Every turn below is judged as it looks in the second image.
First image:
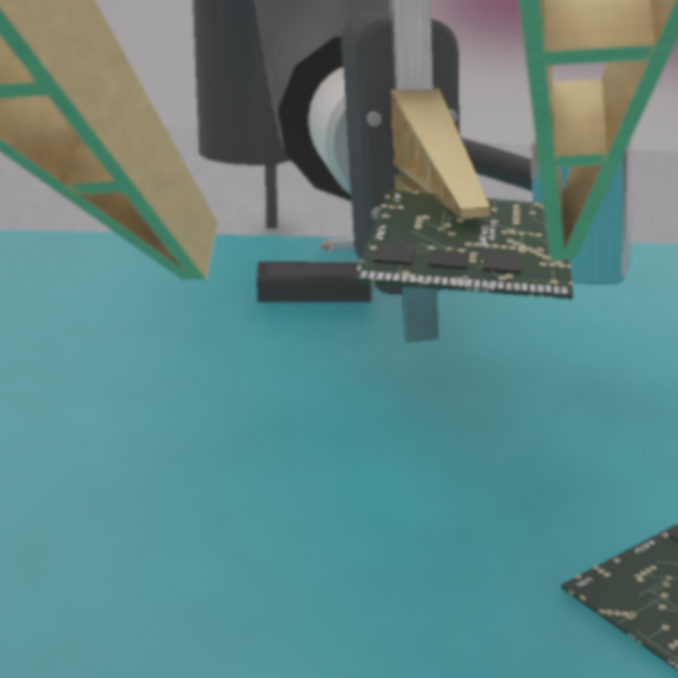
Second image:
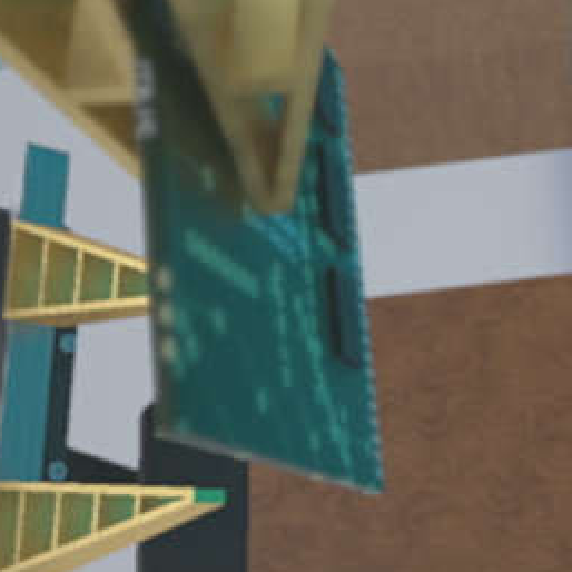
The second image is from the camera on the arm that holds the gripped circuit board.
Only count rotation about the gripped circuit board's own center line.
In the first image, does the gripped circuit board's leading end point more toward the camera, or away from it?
toward
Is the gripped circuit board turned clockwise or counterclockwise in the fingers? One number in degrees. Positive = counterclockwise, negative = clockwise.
4
